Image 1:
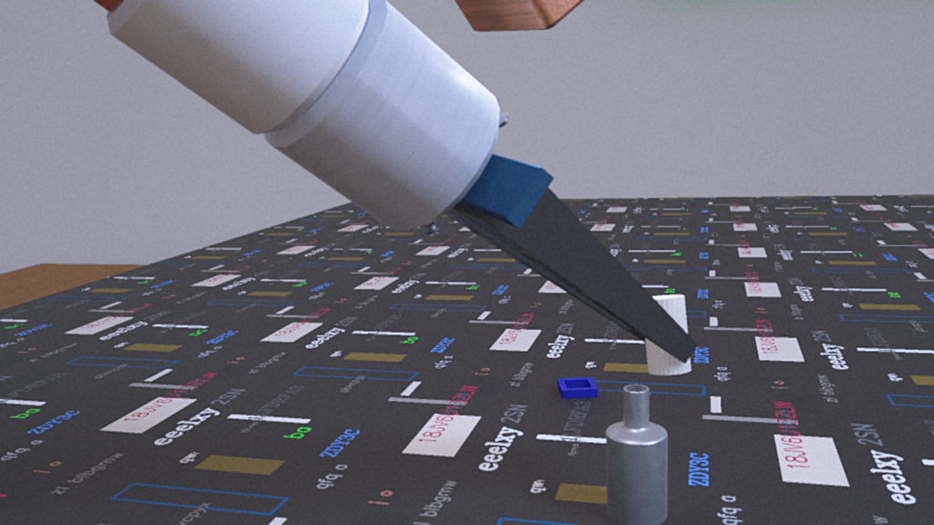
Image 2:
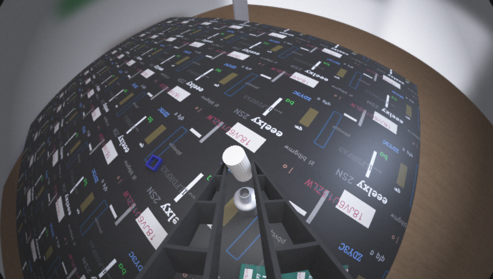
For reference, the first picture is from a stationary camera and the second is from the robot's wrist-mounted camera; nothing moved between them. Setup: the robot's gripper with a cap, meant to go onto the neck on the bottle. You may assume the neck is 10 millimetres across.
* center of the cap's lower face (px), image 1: (669, 371)
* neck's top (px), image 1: (636, 388)
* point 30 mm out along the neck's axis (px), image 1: (635, 315)
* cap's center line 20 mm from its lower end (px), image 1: (665, 322)
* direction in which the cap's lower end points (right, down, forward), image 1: [0.10, 0.99, 0.03]
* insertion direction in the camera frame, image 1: [0.04, 0.98, 0.19]
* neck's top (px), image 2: (244, 192)
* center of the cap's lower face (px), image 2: (243, 172)
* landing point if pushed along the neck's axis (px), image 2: (244, 174)
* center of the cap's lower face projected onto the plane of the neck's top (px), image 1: (669, 380)
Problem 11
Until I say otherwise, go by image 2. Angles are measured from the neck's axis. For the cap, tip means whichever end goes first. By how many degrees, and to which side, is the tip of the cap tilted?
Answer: 9.2° to the right
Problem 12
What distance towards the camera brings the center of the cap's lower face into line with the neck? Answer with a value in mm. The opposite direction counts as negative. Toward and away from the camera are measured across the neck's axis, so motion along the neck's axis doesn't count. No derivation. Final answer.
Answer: 16.2
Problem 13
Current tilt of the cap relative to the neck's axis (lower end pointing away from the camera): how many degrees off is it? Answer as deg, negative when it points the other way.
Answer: -3.1
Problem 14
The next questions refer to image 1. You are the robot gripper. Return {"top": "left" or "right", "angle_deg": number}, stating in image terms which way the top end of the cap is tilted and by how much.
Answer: {"top": "left", "angle_deg": 5.1}
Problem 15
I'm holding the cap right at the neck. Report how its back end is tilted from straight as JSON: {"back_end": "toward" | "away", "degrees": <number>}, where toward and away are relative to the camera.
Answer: {"back_end": "away", "degrees": 8.3}
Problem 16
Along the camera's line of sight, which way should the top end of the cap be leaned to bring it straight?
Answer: Toward the camera
